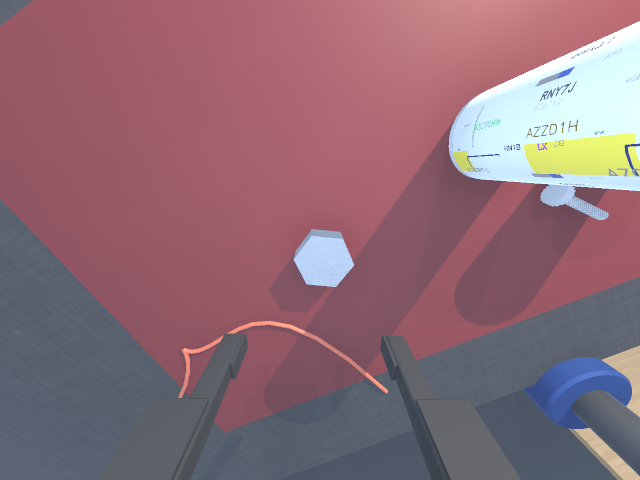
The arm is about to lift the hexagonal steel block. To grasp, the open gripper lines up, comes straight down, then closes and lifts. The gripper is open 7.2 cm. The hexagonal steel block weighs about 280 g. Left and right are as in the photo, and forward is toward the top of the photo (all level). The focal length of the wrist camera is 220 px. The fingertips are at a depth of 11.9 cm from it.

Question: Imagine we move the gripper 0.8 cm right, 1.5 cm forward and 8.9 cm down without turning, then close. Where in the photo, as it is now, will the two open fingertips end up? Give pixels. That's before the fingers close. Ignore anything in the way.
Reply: [284, 252] and [363, 253]

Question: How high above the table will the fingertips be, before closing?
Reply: 0.7 cm

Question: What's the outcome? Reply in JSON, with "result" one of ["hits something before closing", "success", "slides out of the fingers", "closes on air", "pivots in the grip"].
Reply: {"result": "success"}
